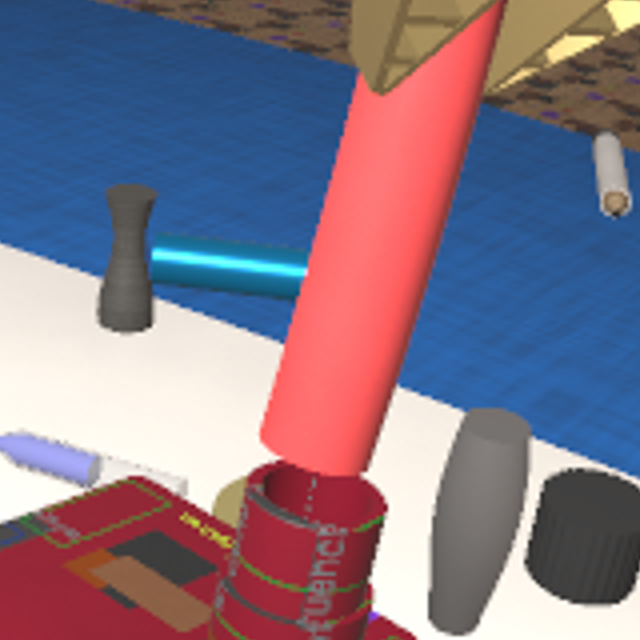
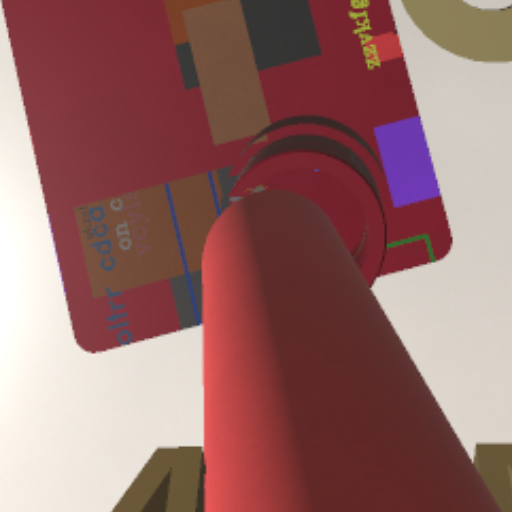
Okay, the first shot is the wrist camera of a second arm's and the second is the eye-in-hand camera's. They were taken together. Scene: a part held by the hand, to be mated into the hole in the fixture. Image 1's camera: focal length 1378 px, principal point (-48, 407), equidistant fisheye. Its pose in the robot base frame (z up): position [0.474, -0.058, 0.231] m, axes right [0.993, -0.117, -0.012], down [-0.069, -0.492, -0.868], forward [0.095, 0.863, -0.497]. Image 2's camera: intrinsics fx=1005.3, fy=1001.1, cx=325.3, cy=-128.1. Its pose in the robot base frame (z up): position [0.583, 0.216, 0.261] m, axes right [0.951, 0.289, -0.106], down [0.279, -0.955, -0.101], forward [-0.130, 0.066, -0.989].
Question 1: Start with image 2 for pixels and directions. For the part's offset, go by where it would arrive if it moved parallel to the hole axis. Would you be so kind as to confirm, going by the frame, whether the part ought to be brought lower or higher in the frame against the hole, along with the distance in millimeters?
Higher, 1.5 mm

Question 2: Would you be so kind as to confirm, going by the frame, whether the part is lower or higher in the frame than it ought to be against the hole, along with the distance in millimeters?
Lower, 1.5 mm

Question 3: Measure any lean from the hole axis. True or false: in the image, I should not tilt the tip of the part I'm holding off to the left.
True
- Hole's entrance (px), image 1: (317, 493)
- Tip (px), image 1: (314, 449)
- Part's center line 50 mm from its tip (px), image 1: (385, 213)
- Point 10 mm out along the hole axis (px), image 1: (326, 450)
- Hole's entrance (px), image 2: (302, 236)
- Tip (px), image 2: (272, 261)
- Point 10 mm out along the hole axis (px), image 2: (301, 249)
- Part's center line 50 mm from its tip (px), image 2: (302, 371)
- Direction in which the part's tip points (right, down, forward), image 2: [-0.12, 0.12, 0.98]
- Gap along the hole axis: 11.7 mm
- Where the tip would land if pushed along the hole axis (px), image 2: (276, 244)
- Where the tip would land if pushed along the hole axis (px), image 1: (303, 499)

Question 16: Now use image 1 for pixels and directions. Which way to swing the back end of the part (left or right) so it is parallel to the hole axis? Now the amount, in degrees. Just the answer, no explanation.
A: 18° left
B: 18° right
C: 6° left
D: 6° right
C

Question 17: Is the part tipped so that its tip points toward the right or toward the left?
Its tip points toward the left.

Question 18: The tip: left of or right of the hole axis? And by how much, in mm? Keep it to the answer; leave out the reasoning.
Left, 2.5 mm

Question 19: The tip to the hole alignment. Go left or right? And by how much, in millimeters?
Right, 2.5 mm
